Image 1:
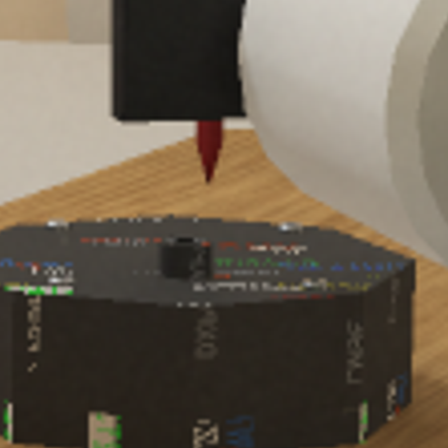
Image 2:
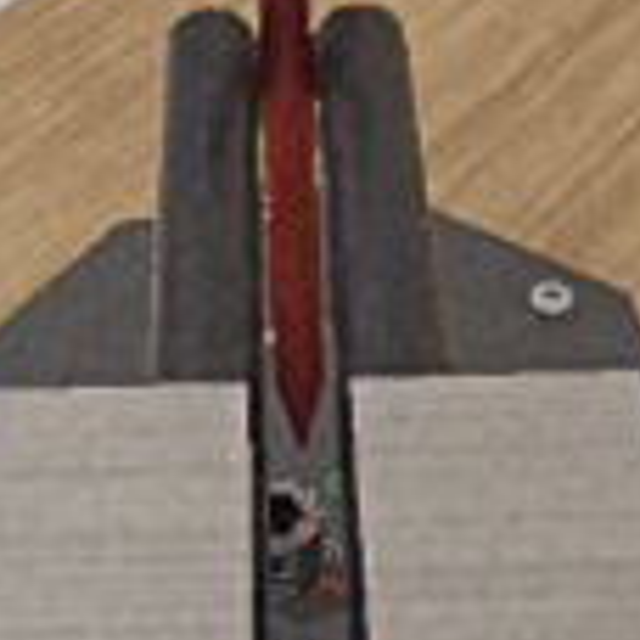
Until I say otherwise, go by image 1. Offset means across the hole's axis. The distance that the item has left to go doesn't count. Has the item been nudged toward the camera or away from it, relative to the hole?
Toward it
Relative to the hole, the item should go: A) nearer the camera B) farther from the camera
B
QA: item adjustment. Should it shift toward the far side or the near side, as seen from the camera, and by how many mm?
Far side, 2 mm
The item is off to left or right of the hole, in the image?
Right
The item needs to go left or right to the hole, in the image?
Left
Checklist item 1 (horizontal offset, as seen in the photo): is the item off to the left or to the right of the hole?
Right
